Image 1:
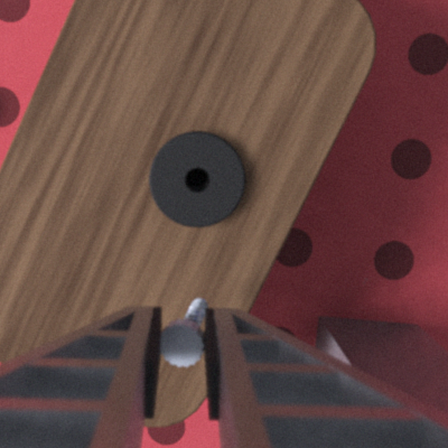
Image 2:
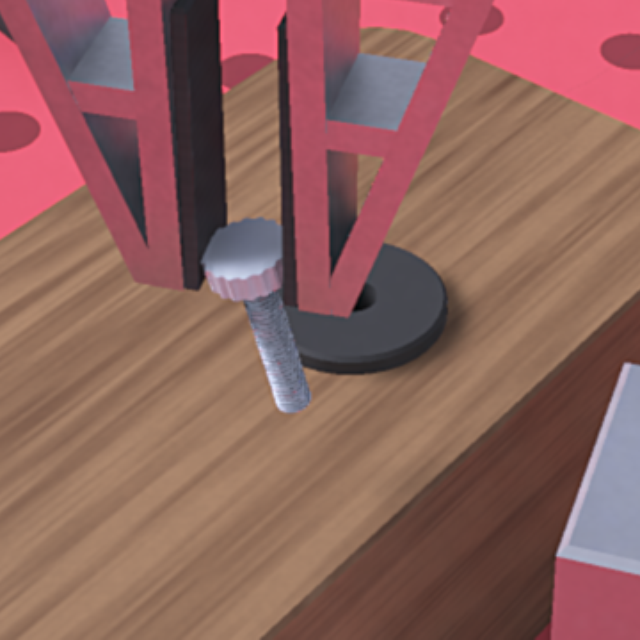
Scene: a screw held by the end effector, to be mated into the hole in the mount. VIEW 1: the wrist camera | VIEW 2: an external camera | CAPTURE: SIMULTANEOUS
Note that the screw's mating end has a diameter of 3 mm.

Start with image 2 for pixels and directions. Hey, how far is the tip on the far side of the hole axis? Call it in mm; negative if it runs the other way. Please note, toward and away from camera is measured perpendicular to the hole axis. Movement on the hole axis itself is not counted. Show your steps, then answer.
Tip at [294, 401], hole at [353, 296]
Gap along the axis ≈ 6.5 mm
Pushed straight in, it lands at [295, 457]
Its miss has a component of 159.8 px closer to the camera
Scale that way ≈ 7.53 px/mm
Offset = 159.8 / 7.53 = 21.2 mm
=> -21.2
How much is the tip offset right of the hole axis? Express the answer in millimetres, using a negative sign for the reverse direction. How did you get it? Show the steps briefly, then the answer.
Tip at [294, 401], hole at [353, 296]
Gap along the axis ≈ 6.5 mm
Pushed straight in, it lands at [295, 457]
Its miss has a component of 58.8 px left
Scale that way ≈ 11.21 px/mm
Offset = 58.8 / 11.21 = 5.2 mm
=> -5.2
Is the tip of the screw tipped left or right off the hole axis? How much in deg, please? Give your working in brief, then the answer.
Tip at [294, 401]
10 mm back along its center line: [267, 316]
If it were straight, that would be at [292, 309]
The difference has a component of 25.5 px left
At about 12.35 px/mm, that's 25.5 / 12.35 = 2.1 mm
Its back end leans asin(2.1 / 10) = 12° that way, so its tip points right
=> right, 12 degrees
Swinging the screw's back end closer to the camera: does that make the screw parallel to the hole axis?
no
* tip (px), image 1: [200, 305]
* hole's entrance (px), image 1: [197, 180]
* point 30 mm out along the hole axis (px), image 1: [200, 197]
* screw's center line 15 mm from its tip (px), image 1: [184, 338]
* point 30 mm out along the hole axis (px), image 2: [352, 28]
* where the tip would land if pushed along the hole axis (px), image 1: [199, 296]
